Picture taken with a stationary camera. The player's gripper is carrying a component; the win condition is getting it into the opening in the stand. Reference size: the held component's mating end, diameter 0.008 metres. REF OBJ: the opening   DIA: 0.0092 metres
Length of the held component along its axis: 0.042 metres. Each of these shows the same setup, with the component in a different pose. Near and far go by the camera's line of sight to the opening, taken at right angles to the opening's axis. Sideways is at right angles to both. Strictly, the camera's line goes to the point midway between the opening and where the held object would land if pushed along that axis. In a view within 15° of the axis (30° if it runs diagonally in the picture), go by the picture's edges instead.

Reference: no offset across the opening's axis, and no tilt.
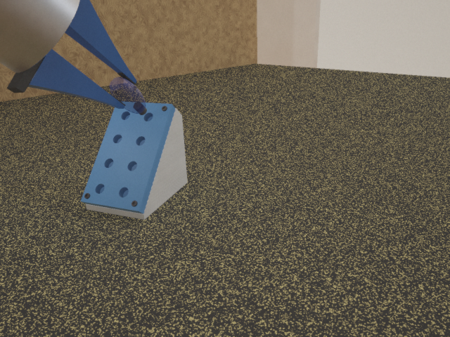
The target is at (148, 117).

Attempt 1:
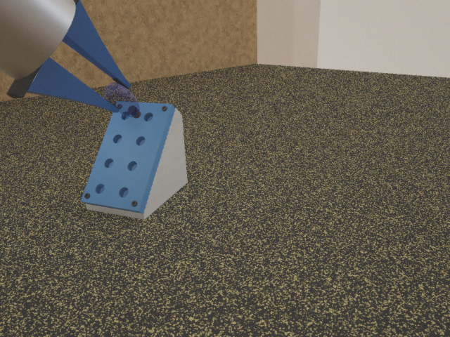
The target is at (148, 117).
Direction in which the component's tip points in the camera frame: [0.29, 0.37, 0.88]
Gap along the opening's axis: 0 mm

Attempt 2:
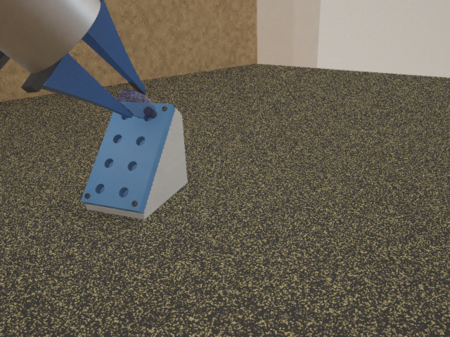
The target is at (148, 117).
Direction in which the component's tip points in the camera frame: [0.36, 0.20, 0.91]
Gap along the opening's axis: 2 mm

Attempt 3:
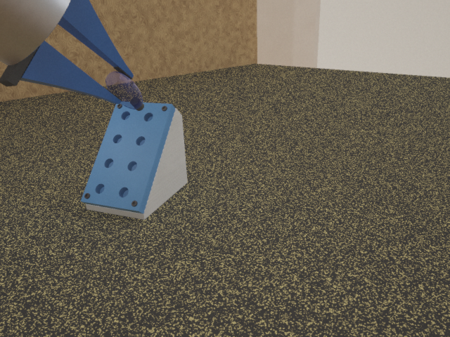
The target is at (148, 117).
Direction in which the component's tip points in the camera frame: [0.29, 0.37, 0.88]
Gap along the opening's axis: 18 mm

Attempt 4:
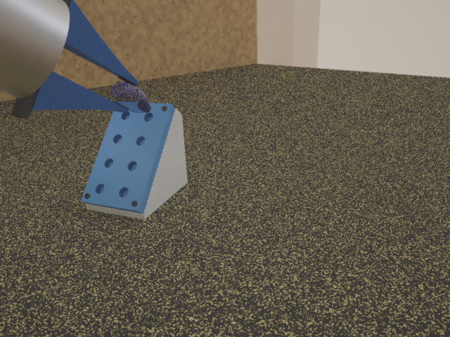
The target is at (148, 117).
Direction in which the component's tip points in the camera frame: [0.35, 0.21, 0.92]
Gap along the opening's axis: 12 mm

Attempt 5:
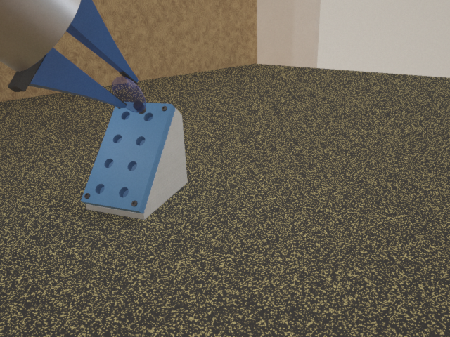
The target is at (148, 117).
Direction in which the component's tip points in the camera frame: [0.21, 0.35, 0.91]
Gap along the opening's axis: 12 mm

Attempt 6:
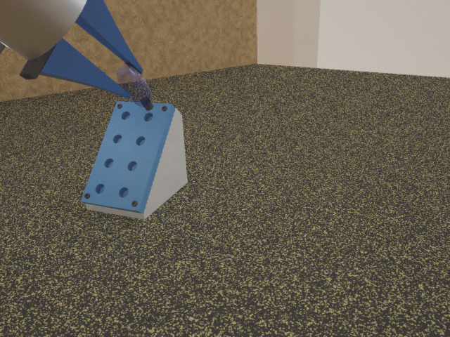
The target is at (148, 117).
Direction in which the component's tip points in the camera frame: [0.37, 0.61, 0.70]
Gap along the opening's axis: 7 mm

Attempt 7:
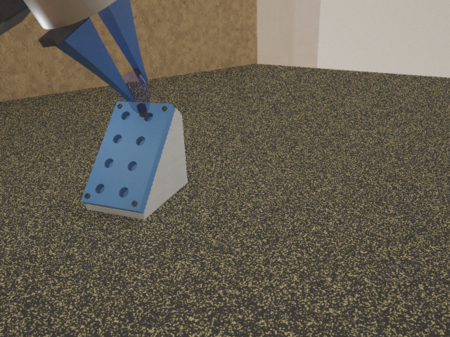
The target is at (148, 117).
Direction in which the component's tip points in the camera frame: [0.05, 0.62, 0.78]
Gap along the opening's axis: 4 mm
